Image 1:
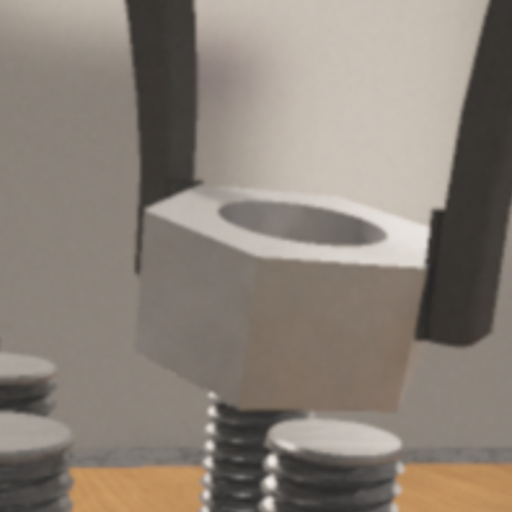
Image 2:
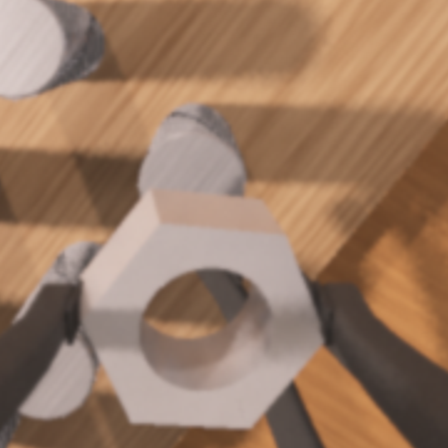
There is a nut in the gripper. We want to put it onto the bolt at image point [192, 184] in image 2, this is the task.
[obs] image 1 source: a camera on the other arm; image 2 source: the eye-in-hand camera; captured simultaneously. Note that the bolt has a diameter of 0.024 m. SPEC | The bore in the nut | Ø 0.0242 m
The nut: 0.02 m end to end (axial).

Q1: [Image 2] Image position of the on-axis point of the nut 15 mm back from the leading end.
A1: x=202, y=317
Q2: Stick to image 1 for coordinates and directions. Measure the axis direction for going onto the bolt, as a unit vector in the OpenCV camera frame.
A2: [-0.10, 0.96, 0.26]
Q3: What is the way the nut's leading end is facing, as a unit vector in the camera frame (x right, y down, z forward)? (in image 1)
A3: [-0.14, 0.89, 0.43]
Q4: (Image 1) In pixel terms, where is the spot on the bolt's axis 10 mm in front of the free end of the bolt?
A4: x=343, y=378
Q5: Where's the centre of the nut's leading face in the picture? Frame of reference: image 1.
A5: x=283, y=357
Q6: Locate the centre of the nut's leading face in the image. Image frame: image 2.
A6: x=192, y=283
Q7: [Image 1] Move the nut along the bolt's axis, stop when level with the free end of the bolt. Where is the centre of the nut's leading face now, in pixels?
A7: x=274, y=454
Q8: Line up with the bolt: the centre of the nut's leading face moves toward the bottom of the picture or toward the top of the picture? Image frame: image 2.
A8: up
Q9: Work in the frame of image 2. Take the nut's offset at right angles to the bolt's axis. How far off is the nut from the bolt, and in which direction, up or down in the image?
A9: 17.5 mm down
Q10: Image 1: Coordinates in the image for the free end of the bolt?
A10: x=336, y=436
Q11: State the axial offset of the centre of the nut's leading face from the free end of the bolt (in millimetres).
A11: 15.2
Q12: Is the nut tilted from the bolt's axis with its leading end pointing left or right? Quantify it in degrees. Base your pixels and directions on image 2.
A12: 8° left
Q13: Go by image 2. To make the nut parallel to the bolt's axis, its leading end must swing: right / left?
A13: right
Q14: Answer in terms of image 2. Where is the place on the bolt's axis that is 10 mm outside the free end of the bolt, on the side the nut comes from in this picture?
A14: x=192, y=193
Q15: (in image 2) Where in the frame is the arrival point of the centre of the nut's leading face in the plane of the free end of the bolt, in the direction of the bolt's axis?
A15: x=192, y=263
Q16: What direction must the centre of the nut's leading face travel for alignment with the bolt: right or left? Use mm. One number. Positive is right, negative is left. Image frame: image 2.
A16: 0.0
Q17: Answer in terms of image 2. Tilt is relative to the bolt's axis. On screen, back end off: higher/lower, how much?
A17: Lower, 7°
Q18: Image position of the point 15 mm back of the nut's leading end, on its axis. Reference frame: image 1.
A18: x=297, y=259
